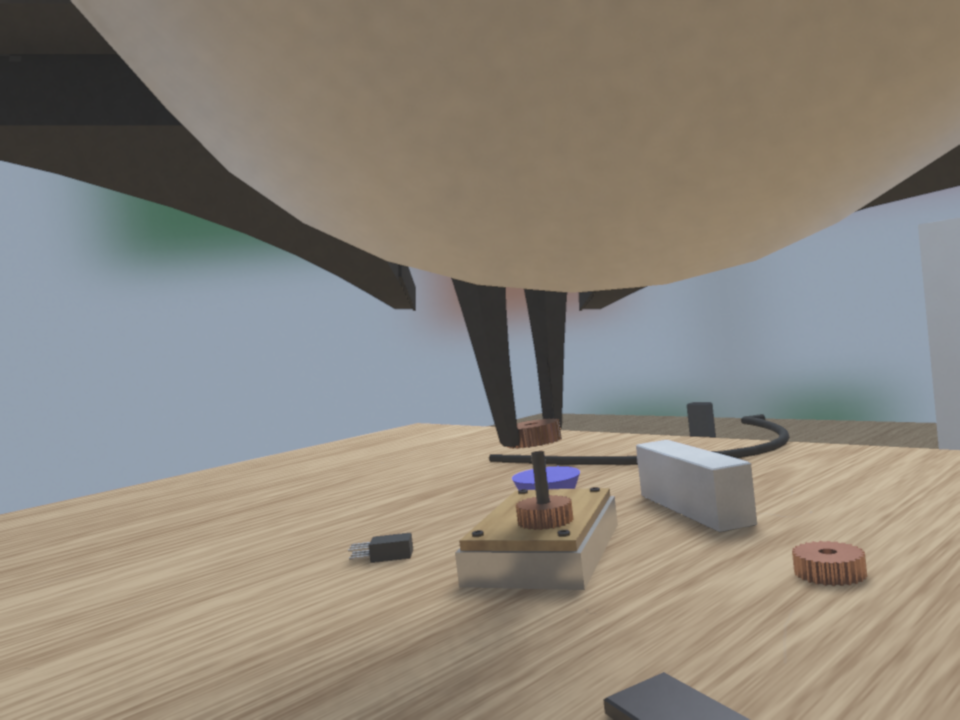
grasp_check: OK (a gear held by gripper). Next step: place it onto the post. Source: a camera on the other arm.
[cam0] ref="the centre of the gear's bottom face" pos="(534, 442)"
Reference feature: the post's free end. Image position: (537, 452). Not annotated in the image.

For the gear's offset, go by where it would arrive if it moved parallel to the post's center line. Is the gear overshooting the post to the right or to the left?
left
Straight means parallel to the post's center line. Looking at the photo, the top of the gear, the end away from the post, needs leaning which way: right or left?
right
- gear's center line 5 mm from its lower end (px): (532, 430)
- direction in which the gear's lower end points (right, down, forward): [0.16, 0.99, 0.01]
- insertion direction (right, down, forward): [0.12, 0.99, 0.04]
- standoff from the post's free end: 3.2 mm
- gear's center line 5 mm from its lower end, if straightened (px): (532, 430)
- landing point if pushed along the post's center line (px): (535, 450)
